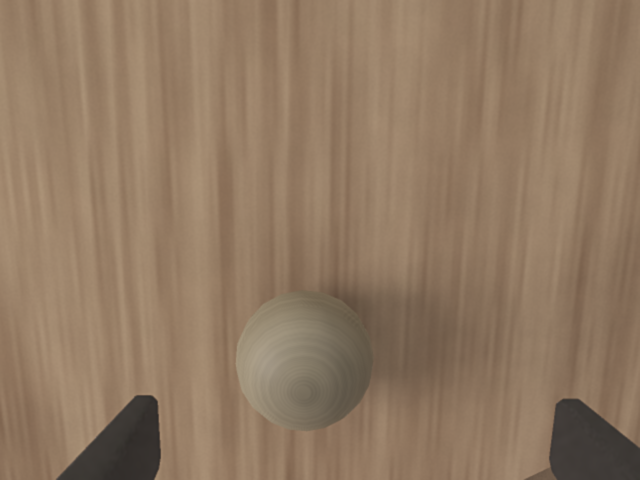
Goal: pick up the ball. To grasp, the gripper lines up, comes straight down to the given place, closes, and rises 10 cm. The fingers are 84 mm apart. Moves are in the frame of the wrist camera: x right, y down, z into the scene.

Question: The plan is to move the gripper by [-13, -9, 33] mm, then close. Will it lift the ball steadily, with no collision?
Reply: Yes

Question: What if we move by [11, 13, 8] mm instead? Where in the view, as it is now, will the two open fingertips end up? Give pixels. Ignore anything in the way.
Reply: [216, 474] and [584, 476]

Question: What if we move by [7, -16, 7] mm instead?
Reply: [197, 349] and [569, 352]
